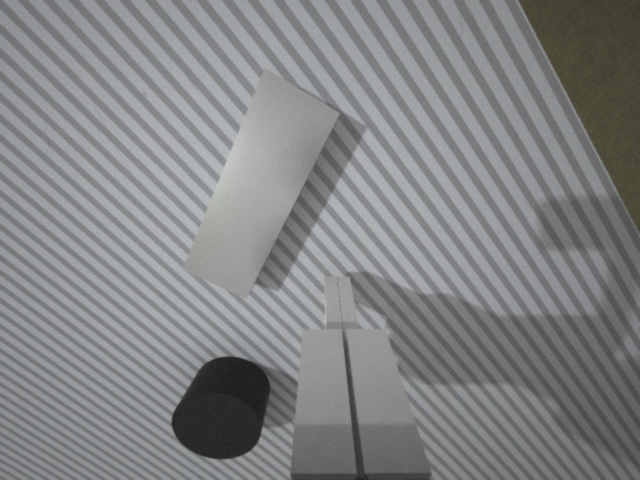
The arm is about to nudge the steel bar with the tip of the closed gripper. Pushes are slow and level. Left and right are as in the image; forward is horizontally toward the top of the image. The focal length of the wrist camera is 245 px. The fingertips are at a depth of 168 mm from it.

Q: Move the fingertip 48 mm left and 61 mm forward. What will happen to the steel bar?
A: It slides along with almost no turn.
